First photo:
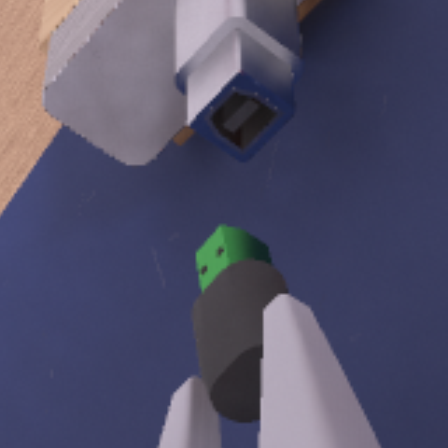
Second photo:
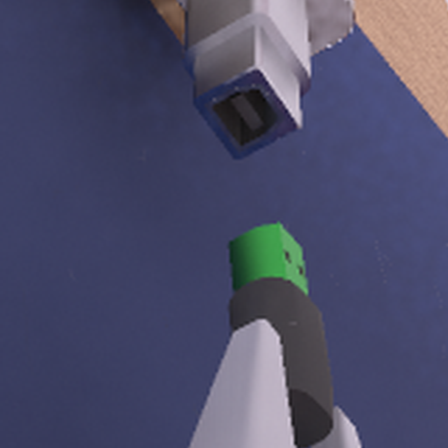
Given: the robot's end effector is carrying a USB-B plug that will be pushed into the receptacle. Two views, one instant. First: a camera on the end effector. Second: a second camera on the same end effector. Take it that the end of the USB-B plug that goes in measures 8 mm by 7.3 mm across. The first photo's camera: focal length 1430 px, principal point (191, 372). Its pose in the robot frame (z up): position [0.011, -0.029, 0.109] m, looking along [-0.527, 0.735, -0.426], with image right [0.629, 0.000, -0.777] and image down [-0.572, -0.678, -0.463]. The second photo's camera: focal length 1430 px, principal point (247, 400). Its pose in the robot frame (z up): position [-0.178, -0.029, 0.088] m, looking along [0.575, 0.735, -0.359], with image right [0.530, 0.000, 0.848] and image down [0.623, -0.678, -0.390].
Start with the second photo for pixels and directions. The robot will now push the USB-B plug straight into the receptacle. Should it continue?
Not yet. Tilt the USB-B plug's back end 4.4° to the left and 6.8° toward the viewer, pivoting on its tip. Move the USB-B plug 2.7 mm to the left and 1.9 mm away from the viewer. Then guide it straight in.
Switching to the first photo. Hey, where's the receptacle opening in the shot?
(241, 118)
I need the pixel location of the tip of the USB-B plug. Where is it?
(228, 251)
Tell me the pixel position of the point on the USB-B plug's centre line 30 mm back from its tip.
(255, 382)
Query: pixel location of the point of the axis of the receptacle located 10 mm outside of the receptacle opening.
(242, 154)
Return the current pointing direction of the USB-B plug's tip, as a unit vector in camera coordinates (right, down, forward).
[-0.09, -0.59, 0.80]
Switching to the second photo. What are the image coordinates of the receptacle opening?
(247, 115)
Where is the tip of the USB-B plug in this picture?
(267, 246)
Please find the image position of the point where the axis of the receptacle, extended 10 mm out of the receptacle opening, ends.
(247, 150)
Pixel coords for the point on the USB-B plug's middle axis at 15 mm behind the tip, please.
(277, 327)
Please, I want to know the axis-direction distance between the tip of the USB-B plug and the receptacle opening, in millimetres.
36.2 mm
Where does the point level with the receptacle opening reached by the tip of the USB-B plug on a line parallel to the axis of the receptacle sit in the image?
(264, 104)
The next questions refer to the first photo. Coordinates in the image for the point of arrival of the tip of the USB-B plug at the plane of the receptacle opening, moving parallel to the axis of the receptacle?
(224, 108)
